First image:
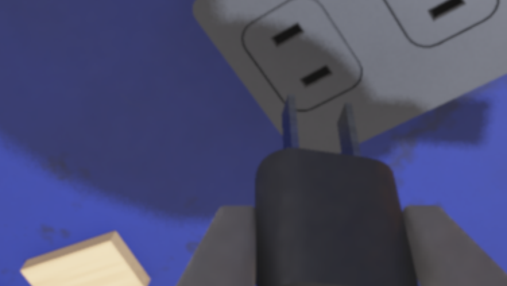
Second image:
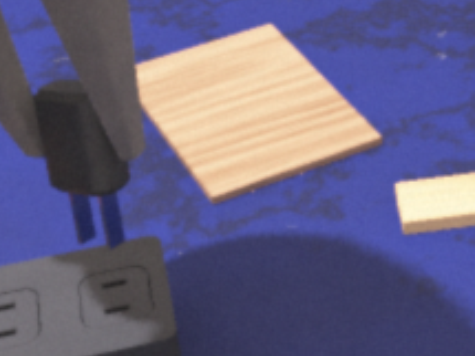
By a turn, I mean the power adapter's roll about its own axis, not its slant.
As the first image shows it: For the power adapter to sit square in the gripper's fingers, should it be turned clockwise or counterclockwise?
counterclockwise
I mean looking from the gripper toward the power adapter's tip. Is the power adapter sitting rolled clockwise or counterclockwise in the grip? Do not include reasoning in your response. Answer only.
clockwise
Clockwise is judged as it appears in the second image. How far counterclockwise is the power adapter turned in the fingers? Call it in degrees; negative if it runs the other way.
-12
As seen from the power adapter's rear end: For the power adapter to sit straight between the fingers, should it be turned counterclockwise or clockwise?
counterclockwise
